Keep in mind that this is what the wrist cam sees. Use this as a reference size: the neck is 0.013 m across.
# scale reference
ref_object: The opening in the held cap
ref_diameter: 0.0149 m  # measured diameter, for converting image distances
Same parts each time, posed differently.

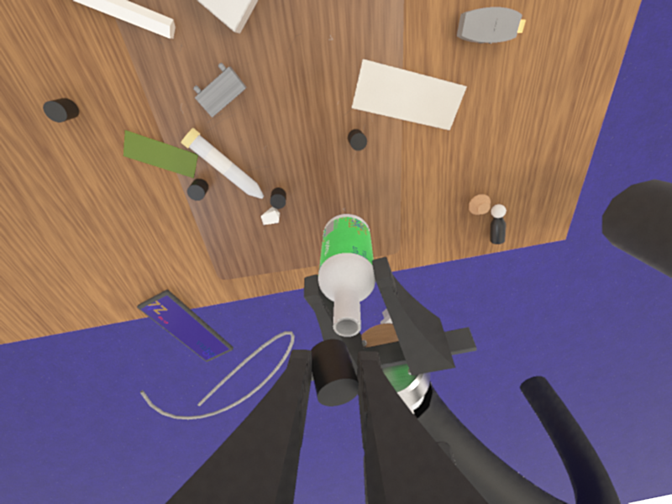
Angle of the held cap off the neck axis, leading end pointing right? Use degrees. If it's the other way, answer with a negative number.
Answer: -15.3
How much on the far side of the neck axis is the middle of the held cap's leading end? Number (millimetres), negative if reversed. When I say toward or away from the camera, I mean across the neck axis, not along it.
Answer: 4.7
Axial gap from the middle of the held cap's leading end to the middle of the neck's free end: 10.6 mm

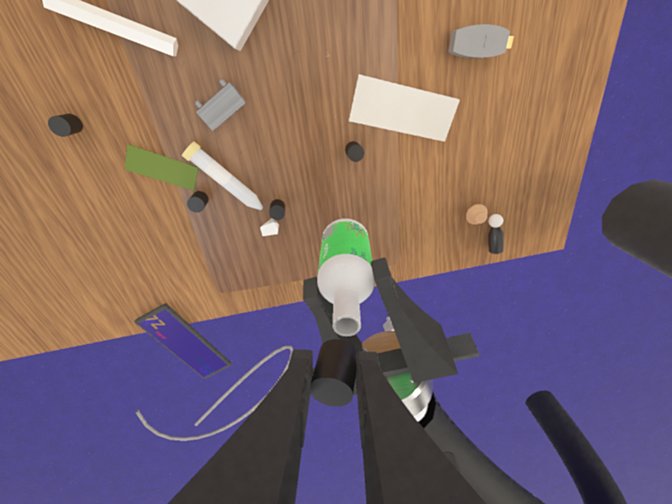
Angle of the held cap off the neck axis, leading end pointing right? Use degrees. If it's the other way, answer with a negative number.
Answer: 8.8
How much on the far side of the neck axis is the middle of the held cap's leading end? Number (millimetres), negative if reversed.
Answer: 7.2
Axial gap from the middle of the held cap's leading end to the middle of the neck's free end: 9.2 mm

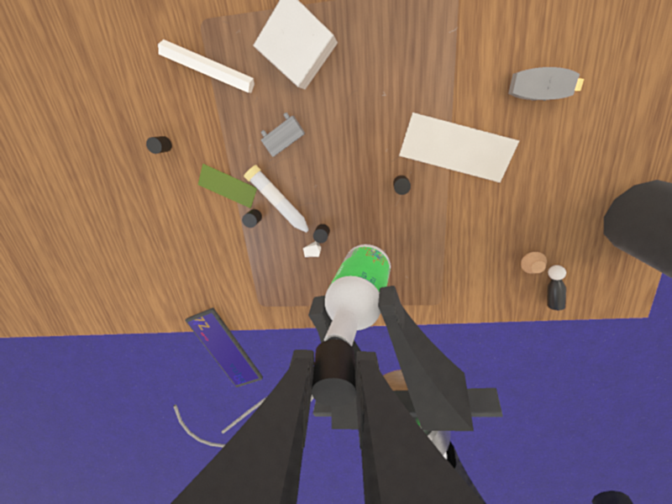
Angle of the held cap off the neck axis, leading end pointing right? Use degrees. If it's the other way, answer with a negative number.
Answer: -14.8
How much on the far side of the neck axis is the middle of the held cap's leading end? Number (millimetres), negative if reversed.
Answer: 0.4
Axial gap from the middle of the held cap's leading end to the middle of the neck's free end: 3.9 mm

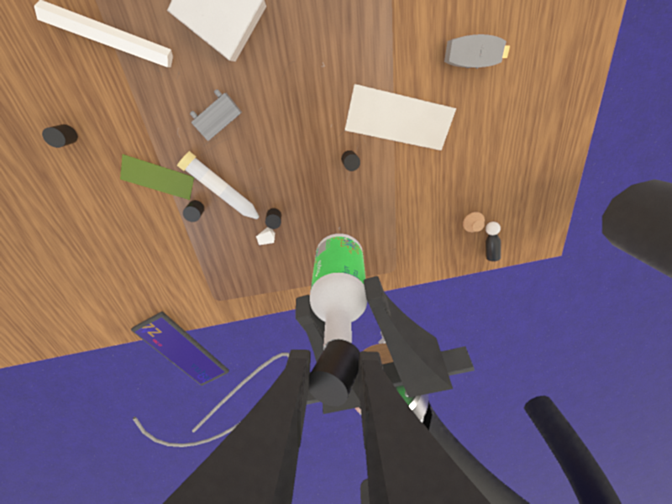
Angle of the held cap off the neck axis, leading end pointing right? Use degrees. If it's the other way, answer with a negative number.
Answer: 20.0
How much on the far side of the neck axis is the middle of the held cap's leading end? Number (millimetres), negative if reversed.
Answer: -0.2
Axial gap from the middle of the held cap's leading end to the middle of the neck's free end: 3.5 mm

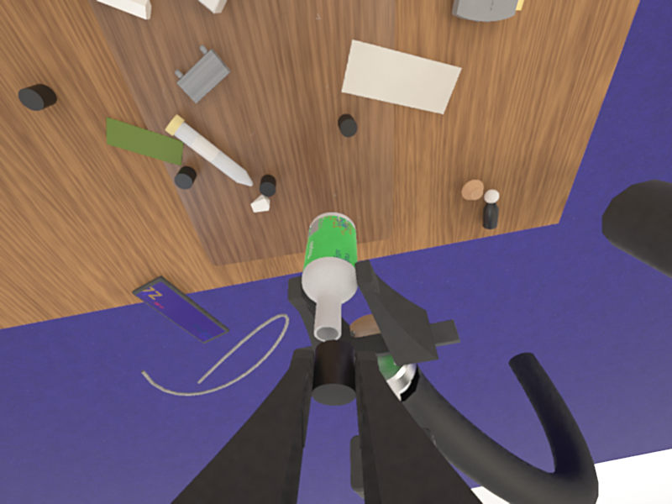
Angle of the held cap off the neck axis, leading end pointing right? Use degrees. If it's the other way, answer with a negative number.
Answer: -0.1
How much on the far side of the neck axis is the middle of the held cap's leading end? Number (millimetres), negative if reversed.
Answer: -2.6
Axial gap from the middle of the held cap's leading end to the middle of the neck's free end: 11.0 mm
